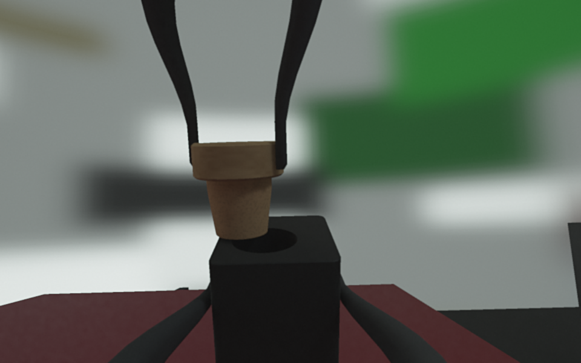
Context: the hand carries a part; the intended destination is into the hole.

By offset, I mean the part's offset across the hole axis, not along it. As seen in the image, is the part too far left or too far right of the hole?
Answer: Too far left
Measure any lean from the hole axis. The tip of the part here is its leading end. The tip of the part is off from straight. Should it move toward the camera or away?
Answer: away
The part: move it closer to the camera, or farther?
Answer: Closer
